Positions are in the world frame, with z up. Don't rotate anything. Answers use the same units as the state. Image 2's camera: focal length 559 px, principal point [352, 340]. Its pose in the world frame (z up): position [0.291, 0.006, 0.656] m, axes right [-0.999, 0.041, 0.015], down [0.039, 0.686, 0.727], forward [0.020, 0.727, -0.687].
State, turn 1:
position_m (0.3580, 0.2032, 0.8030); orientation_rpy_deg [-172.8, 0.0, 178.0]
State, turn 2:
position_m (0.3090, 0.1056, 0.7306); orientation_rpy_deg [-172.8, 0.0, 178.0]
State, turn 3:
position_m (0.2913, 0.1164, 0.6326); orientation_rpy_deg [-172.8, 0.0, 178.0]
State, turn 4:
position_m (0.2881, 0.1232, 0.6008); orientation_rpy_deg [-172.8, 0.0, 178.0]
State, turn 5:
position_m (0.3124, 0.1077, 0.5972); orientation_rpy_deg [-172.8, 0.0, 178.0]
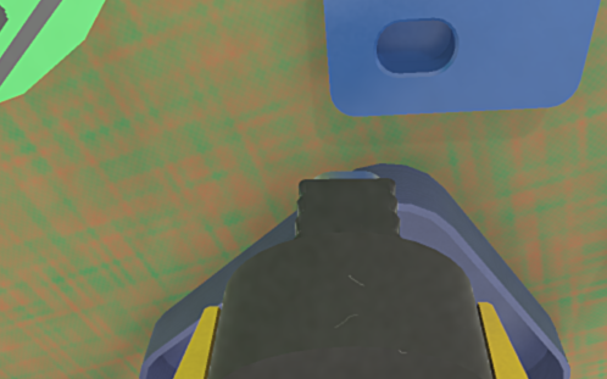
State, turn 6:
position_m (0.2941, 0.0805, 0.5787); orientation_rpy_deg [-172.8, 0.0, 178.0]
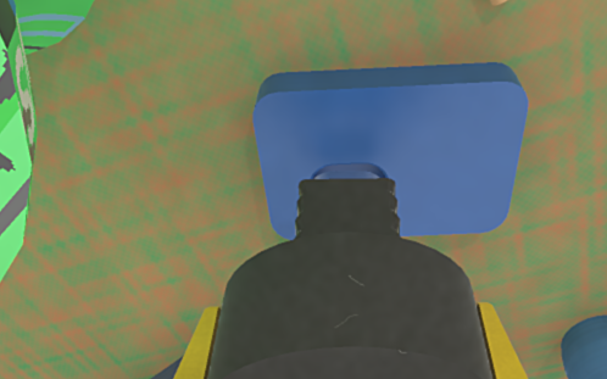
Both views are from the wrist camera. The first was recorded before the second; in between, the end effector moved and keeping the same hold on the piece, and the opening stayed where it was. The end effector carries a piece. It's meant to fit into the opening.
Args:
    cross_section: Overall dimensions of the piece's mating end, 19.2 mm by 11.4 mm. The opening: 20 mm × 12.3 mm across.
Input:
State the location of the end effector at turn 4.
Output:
(0.2881, 0.1232, 0.6008)
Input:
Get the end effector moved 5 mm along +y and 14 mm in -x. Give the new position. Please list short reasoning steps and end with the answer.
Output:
Now at (0.2941, 0.0805, 0.5787)
Move by (-0.0140, 0.0050, 0.0000)
x: 0.2941 - 0.0140 = 0.2801
y: 0.0805 + 0.0050 = 0.0855
z: 0.5787 + 0.0000 = 0.5787
Final answer: (0.2801, 0.0855, 0.5787)
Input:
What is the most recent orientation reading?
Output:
[-172.8, 0.0, 178.0]
